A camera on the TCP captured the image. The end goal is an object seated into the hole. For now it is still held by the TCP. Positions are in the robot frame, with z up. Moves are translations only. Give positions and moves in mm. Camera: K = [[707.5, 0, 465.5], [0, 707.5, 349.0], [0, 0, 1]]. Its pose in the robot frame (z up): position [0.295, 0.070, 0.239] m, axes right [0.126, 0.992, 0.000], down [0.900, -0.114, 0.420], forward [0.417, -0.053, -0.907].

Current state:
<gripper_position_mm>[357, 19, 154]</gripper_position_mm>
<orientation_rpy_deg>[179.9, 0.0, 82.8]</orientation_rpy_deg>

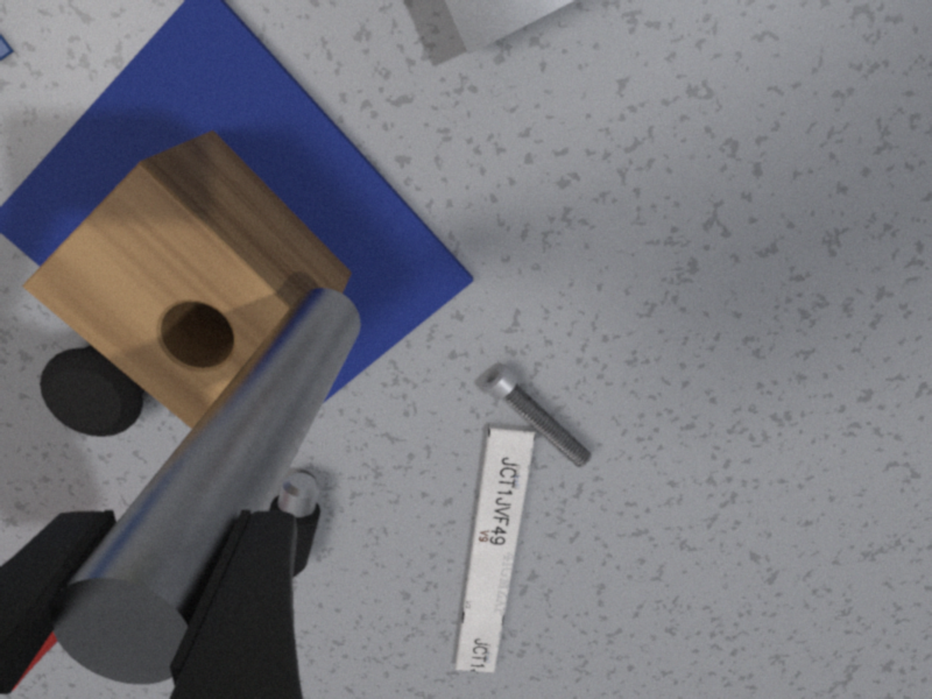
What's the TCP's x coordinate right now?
357
